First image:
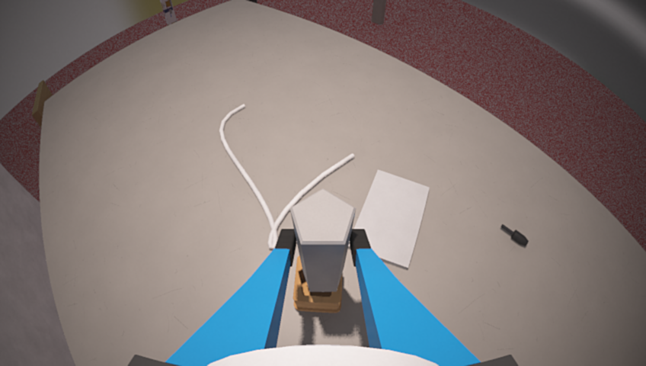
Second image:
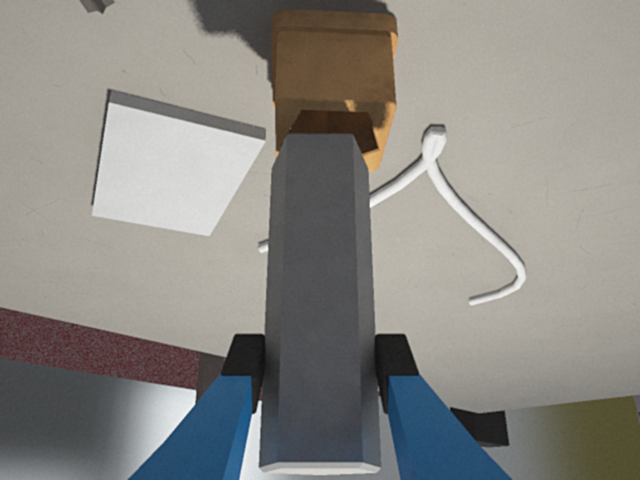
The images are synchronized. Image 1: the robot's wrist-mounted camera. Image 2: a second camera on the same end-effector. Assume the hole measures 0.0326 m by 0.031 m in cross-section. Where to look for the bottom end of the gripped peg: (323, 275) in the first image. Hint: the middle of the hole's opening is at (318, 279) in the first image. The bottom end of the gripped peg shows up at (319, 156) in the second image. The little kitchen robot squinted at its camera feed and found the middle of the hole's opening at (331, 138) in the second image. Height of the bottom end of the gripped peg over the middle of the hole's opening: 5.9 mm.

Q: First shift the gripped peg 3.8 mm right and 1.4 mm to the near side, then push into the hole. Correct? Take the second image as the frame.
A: No. Roll the gripped peg 4° clockwise, as seen from its tail end. Then make that move, and guide it straight in.
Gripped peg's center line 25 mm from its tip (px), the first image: (323, 264)
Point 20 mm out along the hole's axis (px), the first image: (317, 271)
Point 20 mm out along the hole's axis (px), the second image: (332, 192)
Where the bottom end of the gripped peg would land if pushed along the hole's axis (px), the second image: (319, 141)
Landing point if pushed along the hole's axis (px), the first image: (323, 277)
